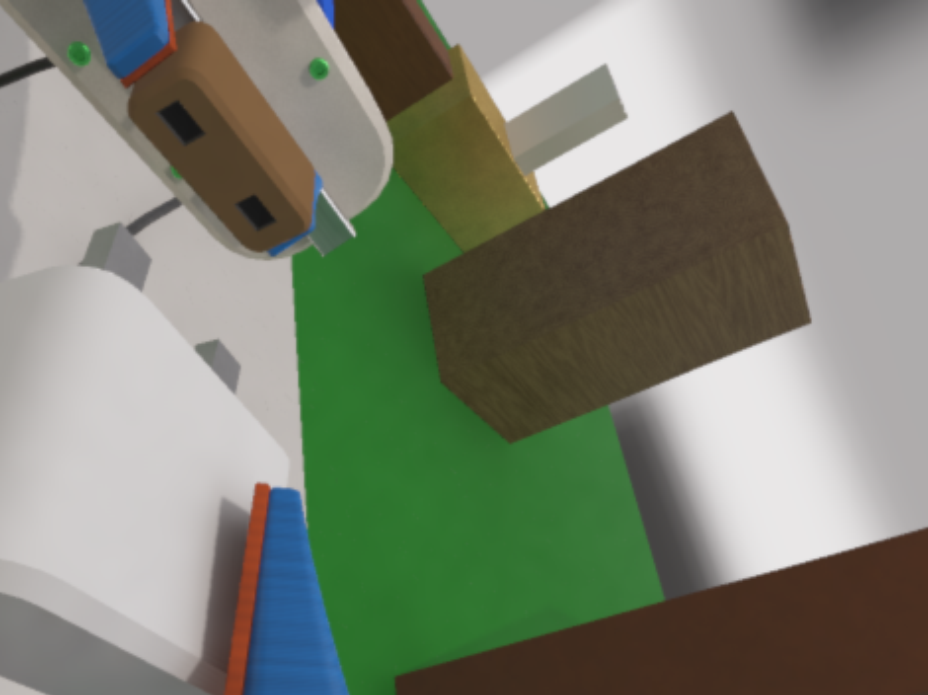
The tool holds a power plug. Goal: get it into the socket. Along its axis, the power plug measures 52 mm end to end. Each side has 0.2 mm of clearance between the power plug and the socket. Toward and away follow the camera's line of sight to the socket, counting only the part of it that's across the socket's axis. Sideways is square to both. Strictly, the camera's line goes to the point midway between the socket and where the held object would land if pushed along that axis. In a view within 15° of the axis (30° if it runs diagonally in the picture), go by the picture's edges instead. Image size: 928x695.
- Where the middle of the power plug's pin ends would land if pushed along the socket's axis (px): (220, 96)

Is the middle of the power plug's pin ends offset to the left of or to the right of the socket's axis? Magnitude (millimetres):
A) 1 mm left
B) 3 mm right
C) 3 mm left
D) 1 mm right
C

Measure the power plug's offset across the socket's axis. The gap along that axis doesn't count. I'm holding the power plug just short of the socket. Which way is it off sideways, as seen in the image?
Left.
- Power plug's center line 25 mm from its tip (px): (134, 451)

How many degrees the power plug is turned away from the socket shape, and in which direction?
8° clockwise

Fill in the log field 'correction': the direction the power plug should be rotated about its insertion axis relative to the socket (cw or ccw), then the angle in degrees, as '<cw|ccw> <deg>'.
ccw 8
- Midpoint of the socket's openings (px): (220, 170)
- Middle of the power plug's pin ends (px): (175, 302)

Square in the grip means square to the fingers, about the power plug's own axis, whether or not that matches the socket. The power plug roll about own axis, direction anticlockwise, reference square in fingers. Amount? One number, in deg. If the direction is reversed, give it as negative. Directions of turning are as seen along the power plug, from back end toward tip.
26

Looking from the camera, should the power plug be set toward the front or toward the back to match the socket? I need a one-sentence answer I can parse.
It should be set toward the back.

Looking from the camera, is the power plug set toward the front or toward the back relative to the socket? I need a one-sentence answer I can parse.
It is set toward the front.

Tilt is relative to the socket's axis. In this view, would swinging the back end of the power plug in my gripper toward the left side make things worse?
Yes
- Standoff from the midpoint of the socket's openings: 52 mm

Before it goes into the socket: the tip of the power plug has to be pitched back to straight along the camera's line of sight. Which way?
Away from the lens
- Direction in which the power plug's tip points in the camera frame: [0.03, -0.84, 0.54]
